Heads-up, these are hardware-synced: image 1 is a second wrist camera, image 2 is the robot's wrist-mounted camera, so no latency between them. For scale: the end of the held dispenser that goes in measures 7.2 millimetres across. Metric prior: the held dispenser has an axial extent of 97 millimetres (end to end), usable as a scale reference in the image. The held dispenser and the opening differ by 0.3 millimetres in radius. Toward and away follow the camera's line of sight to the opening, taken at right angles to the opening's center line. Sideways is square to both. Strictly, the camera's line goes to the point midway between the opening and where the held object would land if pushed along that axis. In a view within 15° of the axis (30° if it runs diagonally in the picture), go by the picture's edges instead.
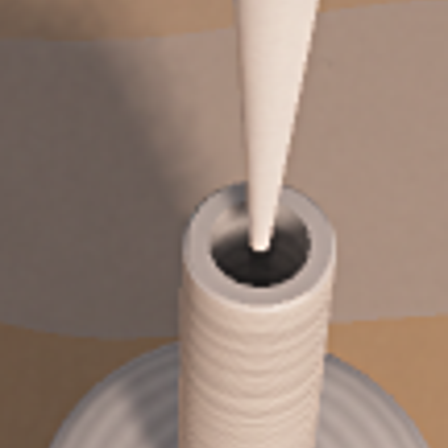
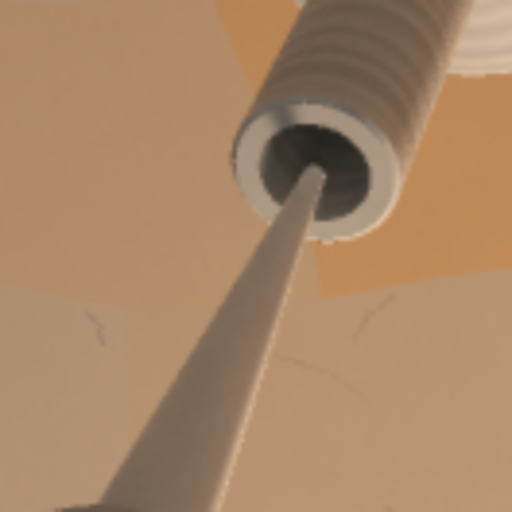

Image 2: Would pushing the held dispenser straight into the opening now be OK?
Yes. It's lined up and straight, so slide it straight in.
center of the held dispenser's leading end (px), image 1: [259, 242]
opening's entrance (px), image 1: [259, 243]
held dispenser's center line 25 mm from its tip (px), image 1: [271, 58]
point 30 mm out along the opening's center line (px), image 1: [275, 17]
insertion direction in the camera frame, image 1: [0.00, 0.61, 0.80]
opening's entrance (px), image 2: [314, 172]
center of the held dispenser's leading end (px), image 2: [314, 174]
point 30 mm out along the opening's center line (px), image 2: [197, 428]
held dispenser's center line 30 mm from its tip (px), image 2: [195, 431]
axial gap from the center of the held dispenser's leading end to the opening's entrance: 0.2 mm
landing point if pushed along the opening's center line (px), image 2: [315, 173]
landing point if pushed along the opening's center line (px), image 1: [259, 243]
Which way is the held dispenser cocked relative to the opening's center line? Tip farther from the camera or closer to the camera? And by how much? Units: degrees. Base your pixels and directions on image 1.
0 degrees
